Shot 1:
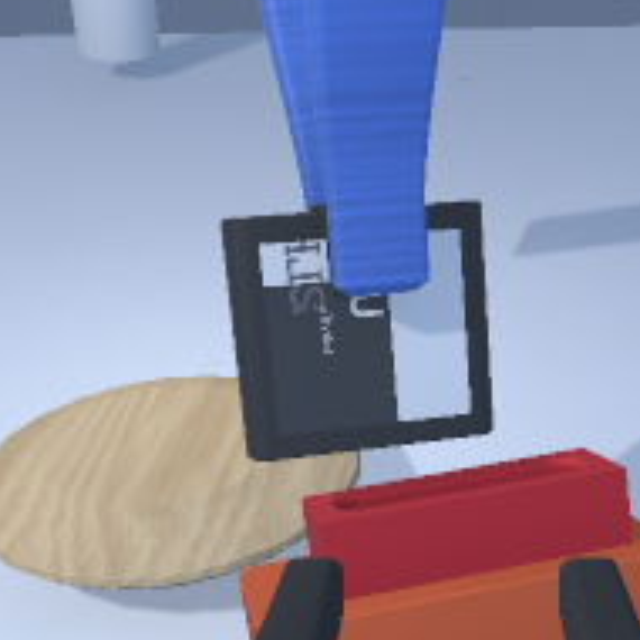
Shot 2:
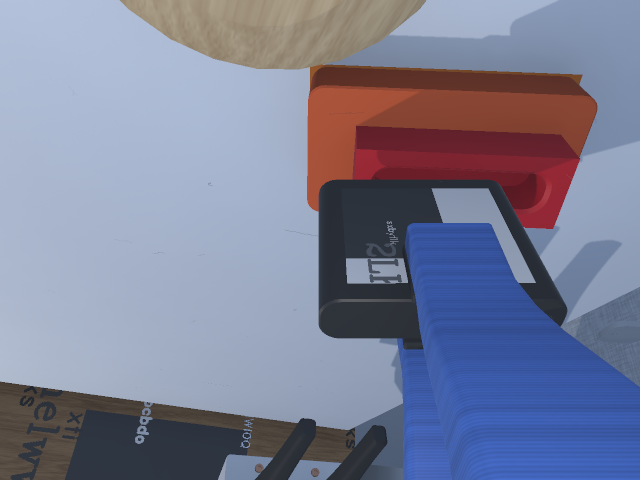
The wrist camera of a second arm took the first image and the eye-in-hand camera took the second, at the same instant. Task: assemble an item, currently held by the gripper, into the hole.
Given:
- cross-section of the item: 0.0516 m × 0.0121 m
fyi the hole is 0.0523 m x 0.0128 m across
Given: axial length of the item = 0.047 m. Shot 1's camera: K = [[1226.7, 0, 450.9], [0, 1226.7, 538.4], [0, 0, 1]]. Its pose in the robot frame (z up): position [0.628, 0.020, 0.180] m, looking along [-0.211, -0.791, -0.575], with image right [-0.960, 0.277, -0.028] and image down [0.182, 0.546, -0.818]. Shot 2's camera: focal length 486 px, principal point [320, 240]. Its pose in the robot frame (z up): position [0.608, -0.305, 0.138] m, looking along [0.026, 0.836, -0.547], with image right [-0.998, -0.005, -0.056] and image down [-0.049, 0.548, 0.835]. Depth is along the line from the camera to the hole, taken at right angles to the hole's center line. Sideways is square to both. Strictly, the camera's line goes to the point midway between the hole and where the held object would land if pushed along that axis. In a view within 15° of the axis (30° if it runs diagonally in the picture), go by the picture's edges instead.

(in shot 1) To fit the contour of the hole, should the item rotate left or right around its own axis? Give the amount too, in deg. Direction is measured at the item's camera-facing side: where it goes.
left, 1°
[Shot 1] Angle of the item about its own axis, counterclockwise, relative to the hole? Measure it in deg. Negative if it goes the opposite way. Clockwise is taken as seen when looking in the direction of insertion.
+1
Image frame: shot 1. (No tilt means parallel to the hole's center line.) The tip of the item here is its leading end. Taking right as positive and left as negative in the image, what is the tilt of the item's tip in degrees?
-3°
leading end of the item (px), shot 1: [372, 443]
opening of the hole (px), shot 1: [460, 483]
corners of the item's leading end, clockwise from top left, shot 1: [246, 452], [481, 424], [497, 433], [253, 463]
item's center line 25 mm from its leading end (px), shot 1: [362, 321]
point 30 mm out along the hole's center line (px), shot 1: [443, 340]
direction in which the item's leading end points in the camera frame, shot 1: [0.06, 0.96, 0.28]
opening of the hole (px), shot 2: [459, 190]
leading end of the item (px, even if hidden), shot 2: [409, 197]
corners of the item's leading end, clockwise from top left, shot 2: [320, 180], [503, 180], [494, 213], [320, 213]
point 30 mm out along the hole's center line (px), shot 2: [480, 252]
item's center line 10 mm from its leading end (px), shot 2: [414, 217]
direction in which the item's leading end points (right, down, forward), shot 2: [0.00, -0.62, 0.78]
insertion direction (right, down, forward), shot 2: [0.05, -0.60, 0.80]
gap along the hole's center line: 10.8 mm
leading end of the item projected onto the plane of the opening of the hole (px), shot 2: [406, 178]
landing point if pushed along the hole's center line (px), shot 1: [379, 493]
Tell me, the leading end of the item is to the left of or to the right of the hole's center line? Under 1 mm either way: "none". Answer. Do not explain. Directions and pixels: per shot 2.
left
